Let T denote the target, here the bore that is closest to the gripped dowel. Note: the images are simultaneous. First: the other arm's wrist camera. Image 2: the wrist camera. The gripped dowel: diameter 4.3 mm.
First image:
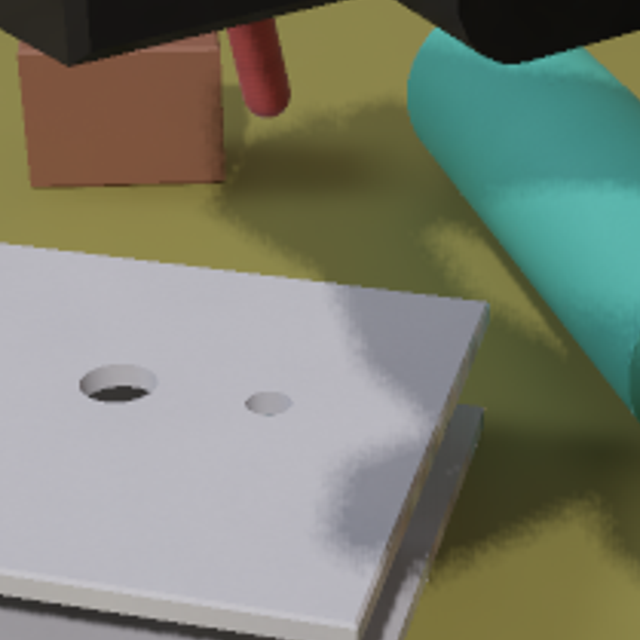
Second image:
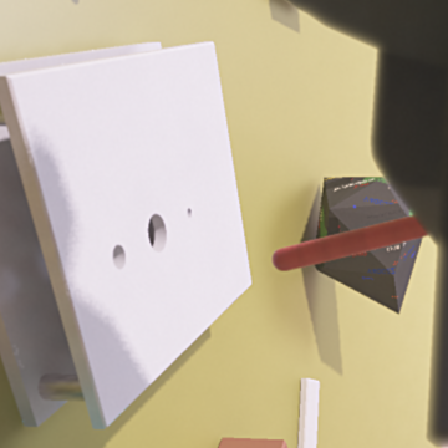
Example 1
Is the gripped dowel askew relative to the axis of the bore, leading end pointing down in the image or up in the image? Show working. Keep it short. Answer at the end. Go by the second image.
Leading end at (272, 262)
20 mm back along its center line: (377, 236)
If it were straight, that would be at (380, 264)
The difference has a component of 28.1 px up in the image
At about 5.58 px/mm, that's 28.1 / 5.58 = 5.0 mm
Its rear end leans asin(5.0 / 20) = 14° that way, so its leading end points down in the image
Answer: Down
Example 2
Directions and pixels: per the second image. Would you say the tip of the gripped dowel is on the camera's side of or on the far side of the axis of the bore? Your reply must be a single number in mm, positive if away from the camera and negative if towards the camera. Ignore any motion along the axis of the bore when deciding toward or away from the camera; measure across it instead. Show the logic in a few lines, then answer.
The second image: leading end at (272, 262), bore at (119, 256)
The first image: leading end at (271, 113), bore at (268, 403)
Let g be the gap along the axis, d the offset away from the second image's camera, and s the offset downward in the second image
s ≈ 0.5 mm
In the second image it looks 25.5 mm out along the axis: 0.87 g + 0.5 d = 25.5
In the first image it looks 0.9 mm across the axis (right is positive): -0.81 d + 0.58 s = 0.9
Solving: g = 29.7 mm, d = -0.8 mm
Answer: -0.8
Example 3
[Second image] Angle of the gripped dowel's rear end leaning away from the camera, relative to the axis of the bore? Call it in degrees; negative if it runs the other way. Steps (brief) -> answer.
If it were straight, the gripped dowel would be seen about 70° from end-on
It's seen about 74° from end-on
Its rear end leans 74 - 70 = 4° away from the camera, so its leading end points towards the camera
Answer: 4
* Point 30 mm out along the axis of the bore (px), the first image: (261, 111)
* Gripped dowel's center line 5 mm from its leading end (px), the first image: (260, 64)
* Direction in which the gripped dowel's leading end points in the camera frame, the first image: [0.16, 0.68, 0.72]
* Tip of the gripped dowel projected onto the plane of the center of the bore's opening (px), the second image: (117, 259)
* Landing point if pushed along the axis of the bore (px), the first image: (277, 403)
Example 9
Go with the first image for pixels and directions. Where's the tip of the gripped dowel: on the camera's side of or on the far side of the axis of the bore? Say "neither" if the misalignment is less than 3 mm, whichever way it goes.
neither
